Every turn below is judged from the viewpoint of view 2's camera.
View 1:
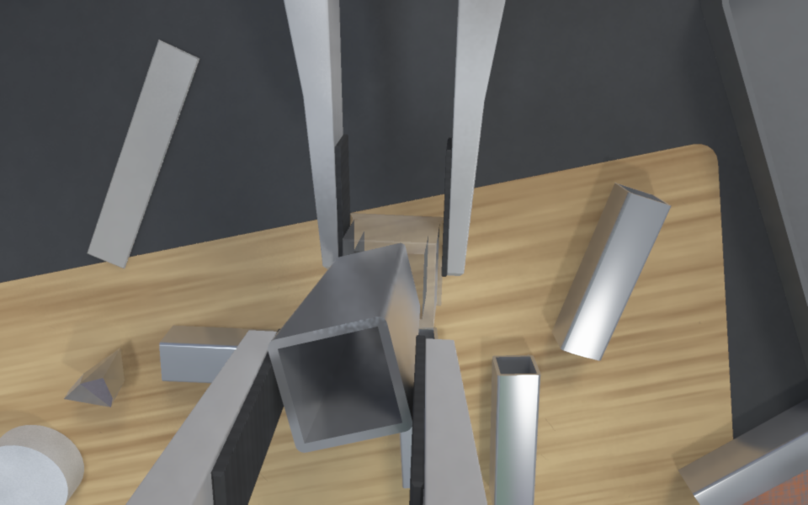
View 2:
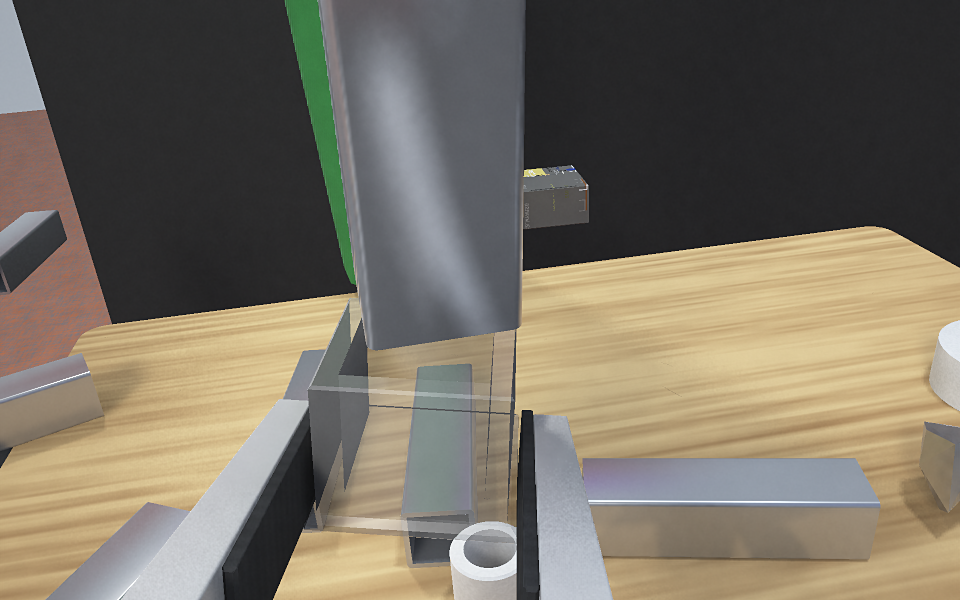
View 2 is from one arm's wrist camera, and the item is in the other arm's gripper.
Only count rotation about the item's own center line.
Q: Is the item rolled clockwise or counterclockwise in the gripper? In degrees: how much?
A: Counterclockwise, 16°
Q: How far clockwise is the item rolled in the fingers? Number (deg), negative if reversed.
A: -16
